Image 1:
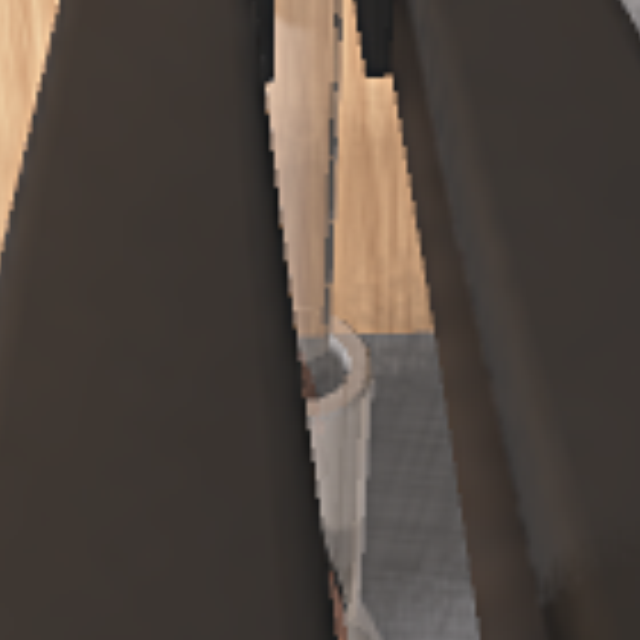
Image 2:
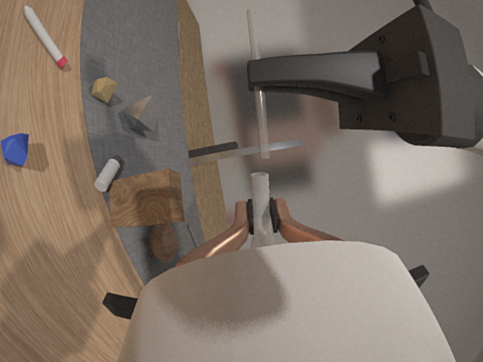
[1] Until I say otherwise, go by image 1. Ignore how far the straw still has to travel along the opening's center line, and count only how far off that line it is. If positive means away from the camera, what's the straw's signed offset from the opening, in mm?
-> -3 mm
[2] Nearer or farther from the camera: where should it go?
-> farther
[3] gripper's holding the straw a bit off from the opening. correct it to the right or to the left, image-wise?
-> to the right
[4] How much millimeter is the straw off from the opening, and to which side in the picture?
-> 1 mm to the left
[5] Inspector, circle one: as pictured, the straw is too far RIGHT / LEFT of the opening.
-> Left
